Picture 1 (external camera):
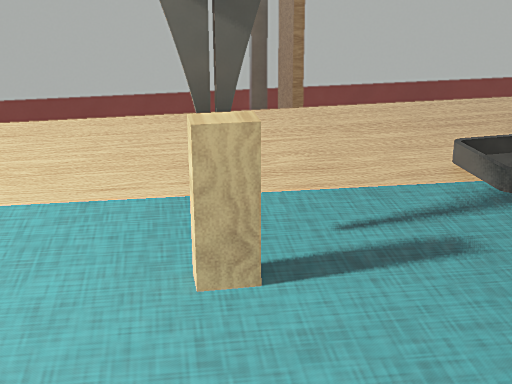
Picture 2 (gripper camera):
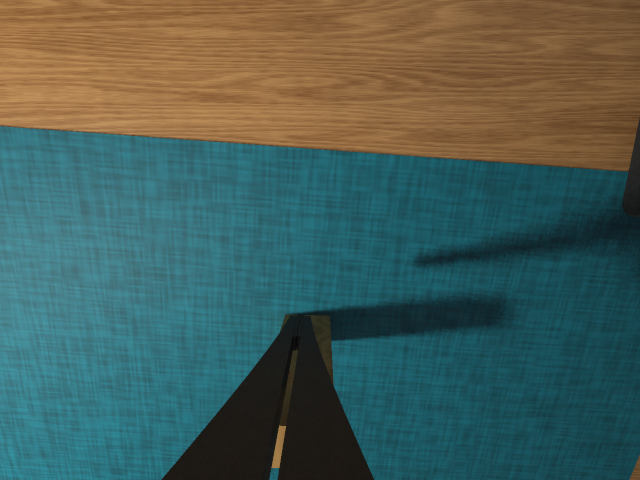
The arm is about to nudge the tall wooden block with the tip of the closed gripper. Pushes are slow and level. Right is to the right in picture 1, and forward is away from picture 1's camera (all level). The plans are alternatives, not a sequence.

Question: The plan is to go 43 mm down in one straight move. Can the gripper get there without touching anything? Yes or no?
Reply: Yes

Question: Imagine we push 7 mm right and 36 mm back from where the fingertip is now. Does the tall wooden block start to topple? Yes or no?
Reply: Yes
